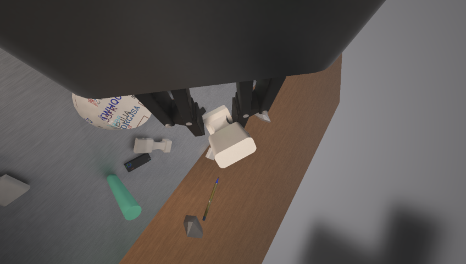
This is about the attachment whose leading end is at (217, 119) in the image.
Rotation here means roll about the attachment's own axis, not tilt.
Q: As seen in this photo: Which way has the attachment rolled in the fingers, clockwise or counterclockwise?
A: counterclockwise
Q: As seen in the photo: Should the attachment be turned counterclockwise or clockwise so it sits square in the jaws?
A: clockwise
